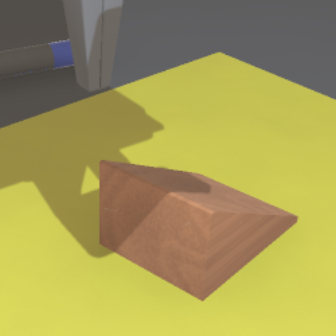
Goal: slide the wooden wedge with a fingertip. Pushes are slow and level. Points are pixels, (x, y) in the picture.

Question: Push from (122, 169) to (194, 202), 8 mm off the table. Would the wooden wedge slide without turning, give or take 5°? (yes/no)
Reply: no
